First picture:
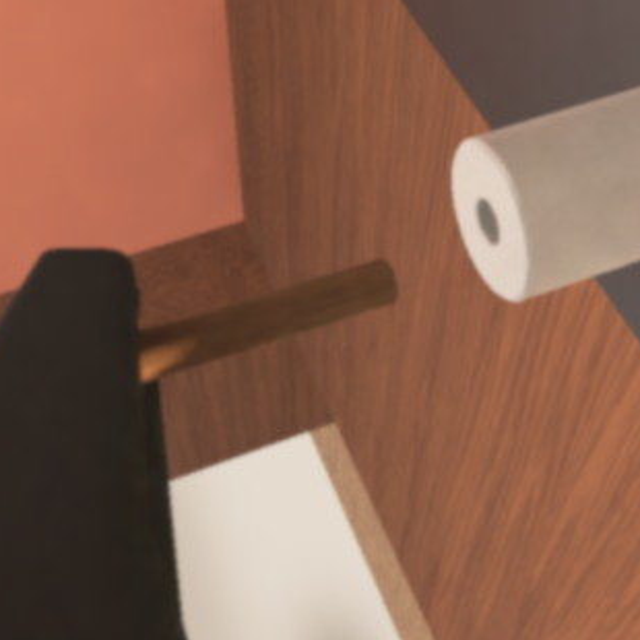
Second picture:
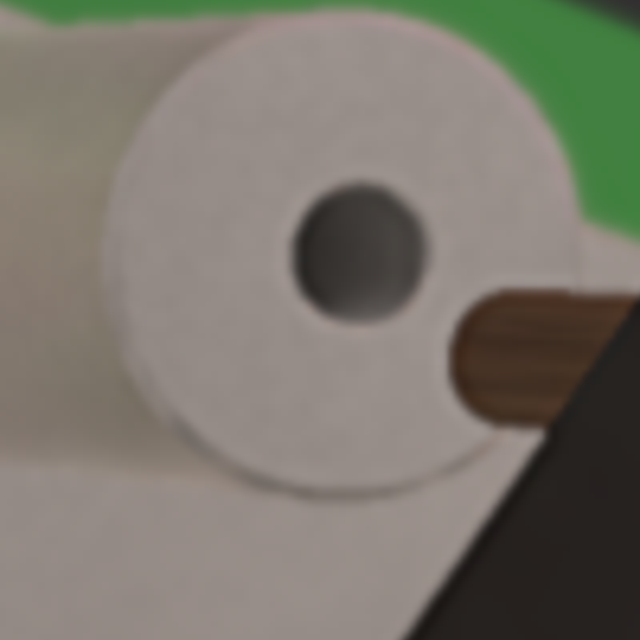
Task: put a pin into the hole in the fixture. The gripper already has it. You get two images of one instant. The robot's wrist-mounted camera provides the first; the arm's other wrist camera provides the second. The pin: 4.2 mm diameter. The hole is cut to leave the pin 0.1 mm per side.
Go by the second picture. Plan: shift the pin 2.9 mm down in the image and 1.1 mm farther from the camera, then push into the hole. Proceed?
Not yet. That move goes the wrong way. Shift the pin 2.9 mm up in the image and 1.1 mm farther from the camera. Then guide it straight in.
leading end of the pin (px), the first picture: (390, 280)
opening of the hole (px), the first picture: (487, 222)
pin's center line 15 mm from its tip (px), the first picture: (225, 331)
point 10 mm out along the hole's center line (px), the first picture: (387, 254)
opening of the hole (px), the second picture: (362, 256)
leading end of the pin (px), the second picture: (509, 357)
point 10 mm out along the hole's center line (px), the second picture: (531, 261)
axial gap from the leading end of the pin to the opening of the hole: 11.1 mm
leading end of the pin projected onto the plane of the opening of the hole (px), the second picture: (320, 346)
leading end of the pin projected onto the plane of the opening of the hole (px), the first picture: (503, 243)
